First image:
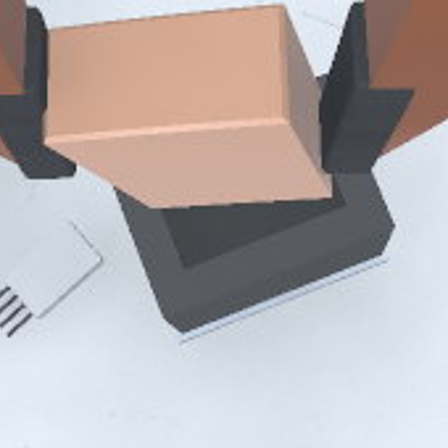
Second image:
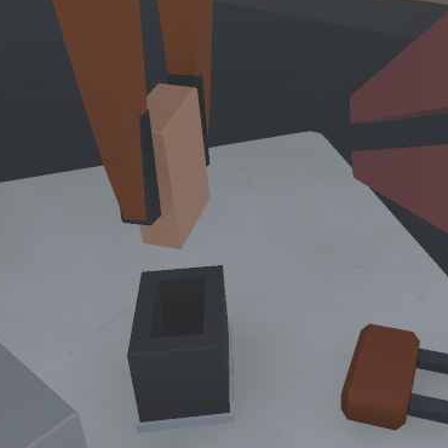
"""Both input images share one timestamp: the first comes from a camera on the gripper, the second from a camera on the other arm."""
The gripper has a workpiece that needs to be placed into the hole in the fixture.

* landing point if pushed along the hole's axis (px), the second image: [189, 306]
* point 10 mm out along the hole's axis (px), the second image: [176, 282]
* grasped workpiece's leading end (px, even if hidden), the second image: [178, 220]

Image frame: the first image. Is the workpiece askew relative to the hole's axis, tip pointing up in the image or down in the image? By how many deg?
up, 3 degrees

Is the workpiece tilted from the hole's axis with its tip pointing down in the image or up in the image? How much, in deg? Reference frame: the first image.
up, 3 degrees
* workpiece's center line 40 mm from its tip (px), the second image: [161, 116]
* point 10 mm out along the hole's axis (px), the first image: [244, 178]

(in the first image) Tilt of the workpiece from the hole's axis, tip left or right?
right
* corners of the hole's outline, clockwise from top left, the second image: [157, 280], [205, 276], [203, 333], [149, 338]
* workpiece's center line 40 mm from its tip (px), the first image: [168, 81]
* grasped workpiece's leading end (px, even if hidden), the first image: [240, 159]

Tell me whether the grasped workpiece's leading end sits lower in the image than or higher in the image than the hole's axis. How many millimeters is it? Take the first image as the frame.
lower, 3.4 mm
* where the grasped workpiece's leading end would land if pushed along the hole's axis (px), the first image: [250, 211]
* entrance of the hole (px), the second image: [179, 305]
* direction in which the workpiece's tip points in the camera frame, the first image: [0.19, 0.06, 0.98]

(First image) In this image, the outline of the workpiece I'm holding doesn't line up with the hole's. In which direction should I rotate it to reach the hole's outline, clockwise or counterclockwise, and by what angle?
Counterclockwise, 20°.

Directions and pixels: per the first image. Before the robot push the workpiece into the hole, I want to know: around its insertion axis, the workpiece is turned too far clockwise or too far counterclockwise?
Too far clockwise
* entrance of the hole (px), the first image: [247, 191]
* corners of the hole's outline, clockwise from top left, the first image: [149, 179], [309, 116], [346, 205], [184, 269]

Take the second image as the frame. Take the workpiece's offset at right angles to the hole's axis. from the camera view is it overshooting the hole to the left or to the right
to the right

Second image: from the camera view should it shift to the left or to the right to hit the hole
to the left
